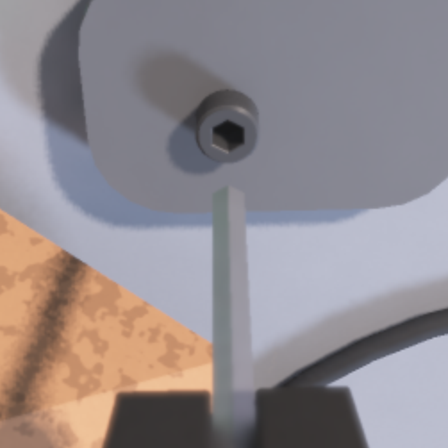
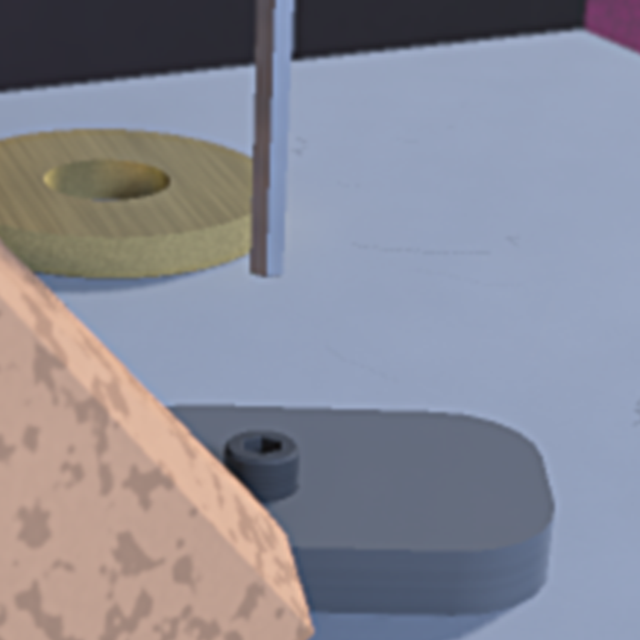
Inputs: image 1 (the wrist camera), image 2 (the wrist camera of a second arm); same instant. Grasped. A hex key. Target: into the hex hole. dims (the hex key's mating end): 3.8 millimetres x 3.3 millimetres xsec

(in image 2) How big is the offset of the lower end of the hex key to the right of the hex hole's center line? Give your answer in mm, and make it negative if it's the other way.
-0.1
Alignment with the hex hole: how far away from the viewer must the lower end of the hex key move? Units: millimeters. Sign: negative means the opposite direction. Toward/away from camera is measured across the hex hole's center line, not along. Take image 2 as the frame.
-2.0
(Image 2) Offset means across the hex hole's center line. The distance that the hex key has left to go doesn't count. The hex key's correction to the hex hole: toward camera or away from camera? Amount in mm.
Toward camera, 2.0 mm.
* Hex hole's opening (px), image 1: x=227, y=136
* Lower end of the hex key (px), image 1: x=228, y=200
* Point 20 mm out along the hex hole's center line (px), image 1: x=230, y=224
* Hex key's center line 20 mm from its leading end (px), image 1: x=231, y=315
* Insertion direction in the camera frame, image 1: [-0.02, -0.58, 0.81]
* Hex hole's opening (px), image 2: x=262, y=444
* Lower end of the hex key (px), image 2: x=266, y=272
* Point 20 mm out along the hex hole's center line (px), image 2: x=268, y=262
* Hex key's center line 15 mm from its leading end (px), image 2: x=271, y=126
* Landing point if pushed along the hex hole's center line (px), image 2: x=260, y=436
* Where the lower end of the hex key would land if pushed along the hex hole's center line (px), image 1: x=226, y=121
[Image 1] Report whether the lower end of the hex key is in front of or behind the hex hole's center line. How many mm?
2.0 mm in front
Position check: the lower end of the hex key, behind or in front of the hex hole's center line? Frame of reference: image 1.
In front
